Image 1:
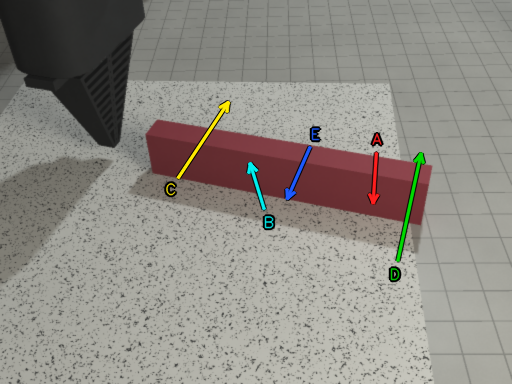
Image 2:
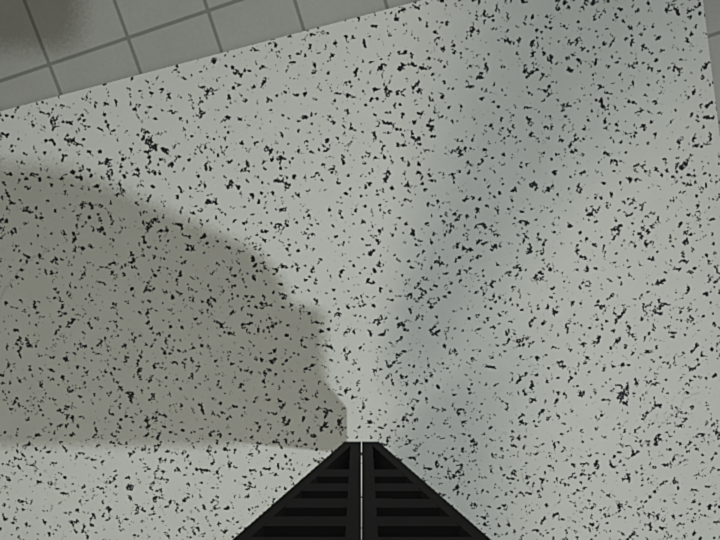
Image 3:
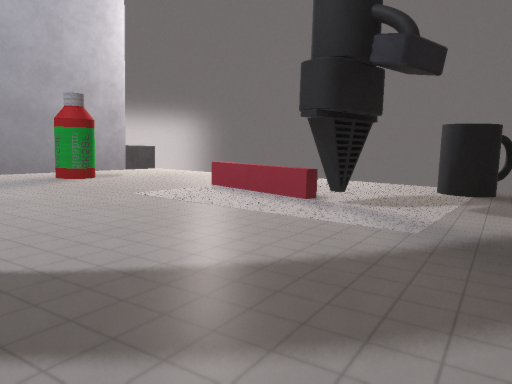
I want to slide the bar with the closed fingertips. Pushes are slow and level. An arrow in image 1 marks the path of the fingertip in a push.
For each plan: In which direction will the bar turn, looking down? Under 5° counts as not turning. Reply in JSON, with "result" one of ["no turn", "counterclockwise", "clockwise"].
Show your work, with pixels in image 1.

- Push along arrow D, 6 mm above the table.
Center of mass: (282, 169)
Path: (397, 260) to (421, 154)
Looking along the push, its line passes 77 mm right of the center of mass.
Pushing on the right turns it counterclockwise.
Answer: {"result": "counterclockwise"}
